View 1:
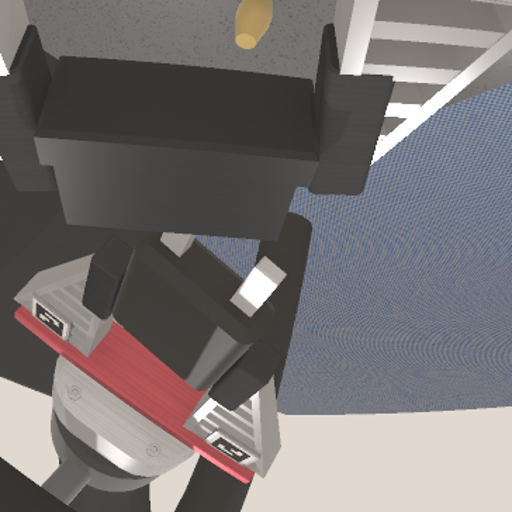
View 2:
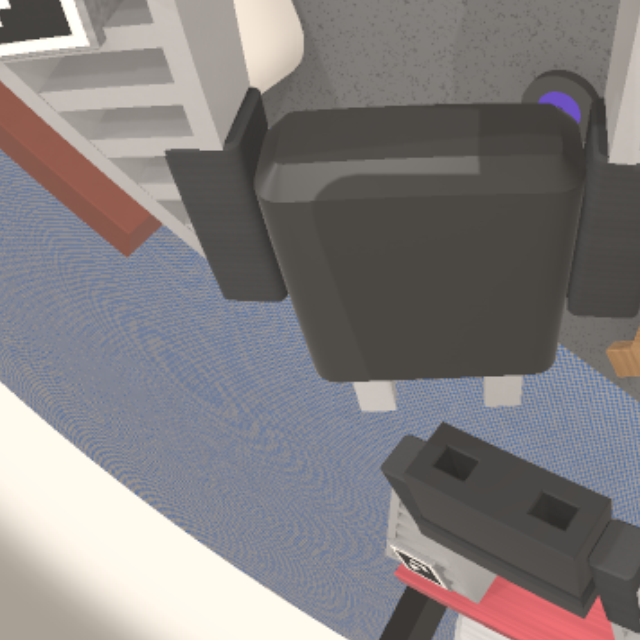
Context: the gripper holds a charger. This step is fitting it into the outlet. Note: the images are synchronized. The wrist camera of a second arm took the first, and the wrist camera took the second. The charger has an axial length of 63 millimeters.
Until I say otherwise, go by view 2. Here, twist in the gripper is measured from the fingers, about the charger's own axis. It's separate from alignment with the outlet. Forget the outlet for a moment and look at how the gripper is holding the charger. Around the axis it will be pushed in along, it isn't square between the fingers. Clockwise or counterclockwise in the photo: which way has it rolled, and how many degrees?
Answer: counterclockwise, 5.8 degrees
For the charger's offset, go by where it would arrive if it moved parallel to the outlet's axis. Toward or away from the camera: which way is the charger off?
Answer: Away from the camera
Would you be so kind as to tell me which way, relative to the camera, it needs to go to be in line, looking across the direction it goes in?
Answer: Toward the camera
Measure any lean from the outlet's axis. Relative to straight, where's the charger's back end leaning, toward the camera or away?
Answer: It's leaning toward the camera.
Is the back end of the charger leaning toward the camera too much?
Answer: Yes
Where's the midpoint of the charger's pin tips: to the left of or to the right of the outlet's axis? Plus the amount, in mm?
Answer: 6.3 mm left
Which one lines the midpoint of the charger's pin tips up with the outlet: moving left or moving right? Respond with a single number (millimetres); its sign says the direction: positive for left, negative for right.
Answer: -6.3
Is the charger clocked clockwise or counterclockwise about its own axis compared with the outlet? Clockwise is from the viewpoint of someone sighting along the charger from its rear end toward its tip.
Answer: counterclockwise
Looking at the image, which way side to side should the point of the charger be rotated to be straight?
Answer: Right
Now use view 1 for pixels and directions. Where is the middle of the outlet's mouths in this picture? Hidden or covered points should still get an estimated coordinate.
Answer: (174, 201)
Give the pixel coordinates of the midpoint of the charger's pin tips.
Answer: (232, 236)
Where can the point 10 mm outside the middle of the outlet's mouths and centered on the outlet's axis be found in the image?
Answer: (173, 228)
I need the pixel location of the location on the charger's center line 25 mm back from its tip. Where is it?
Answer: (200, 287)
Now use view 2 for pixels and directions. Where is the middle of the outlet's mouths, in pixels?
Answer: (503, 486)
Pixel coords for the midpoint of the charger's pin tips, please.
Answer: (440, 400)
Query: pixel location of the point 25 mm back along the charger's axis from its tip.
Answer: (432, 322)
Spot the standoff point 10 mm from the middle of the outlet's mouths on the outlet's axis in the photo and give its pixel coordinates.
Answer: (495, 458)
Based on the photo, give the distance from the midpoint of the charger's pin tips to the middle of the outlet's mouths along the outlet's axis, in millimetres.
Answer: 16.1
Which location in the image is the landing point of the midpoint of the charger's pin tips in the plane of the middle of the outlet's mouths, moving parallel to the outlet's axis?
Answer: (456, 448)
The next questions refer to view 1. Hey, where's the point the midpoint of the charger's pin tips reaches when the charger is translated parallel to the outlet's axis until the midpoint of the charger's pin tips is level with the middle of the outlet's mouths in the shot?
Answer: (242, 194)
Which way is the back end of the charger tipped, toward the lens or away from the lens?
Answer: Toward the lens
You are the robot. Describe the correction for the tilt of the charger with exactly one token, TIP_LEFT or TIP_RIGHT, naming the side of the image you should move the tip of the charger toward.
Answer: TIP_LEFT
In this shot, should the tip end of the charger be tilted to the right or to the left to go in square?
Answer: It should be tilted to the left.
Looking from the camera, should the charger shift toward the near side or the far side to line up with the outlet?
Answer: Near side
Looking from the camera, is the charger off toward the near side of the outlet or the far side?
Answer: Far side
